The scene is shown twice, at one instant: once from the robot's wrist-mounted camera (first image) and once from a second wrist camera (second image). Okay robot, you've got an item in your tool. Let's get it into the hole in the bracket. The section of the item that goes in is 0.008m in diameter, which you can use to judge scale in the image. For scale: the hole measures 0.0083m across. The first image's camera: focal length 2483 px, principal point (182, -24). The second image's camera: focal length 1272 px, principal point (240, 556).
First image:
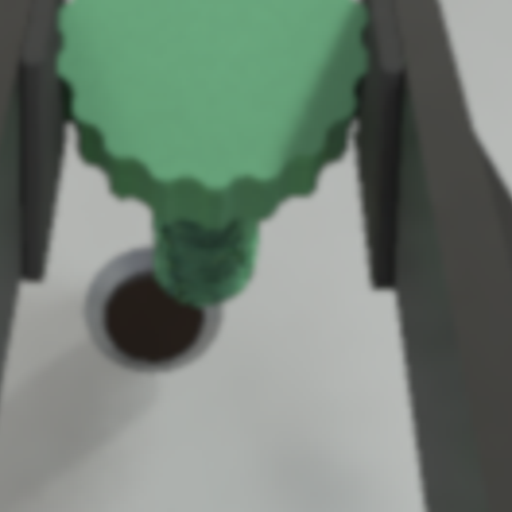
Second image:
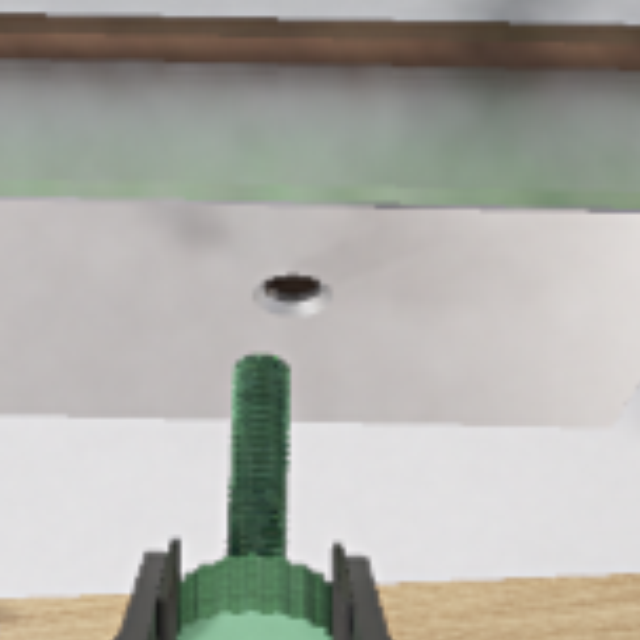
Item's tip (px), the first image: (205, 258)
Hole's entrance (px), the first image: (153, 308)
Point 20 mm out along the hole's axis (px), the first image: (151, 191)
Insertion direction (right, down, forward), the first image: [0.00, 0.54, 0.84]
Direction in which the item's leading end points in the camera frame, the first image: [0.00, 0.43, 0.90]
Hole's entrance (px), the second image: (292, 296)
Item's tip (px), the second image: (261, 369)
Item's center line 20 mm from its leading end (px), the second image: (258, 498)
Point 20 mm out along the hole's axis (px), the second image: (290, 426)
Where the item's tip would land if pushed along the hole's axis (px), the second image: (263, 290)
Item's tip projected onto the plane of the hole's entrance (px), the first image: (203, 327)

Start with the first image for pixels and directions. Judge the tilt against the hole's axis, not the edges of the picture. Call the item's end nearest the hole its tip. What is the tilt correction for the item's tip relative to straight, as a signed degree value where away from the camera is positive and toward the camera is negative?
-7°

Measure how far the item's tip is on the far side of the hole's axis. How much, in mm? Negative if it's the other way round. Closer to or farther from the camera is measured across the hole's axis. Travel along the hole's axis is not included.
-1.6

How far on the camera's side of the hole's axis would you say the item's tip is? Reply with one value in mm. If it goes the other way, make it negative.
+1.6

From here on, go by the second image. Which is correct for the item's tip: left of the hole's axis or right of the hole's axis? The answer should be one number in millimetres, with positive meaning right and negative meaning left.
-4.0

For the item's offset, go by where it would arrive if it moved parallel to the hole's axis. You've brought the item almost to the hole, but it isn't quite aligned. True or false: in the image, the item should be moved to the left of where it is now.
False

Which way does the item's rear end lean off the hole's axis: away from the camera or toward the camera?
Toward
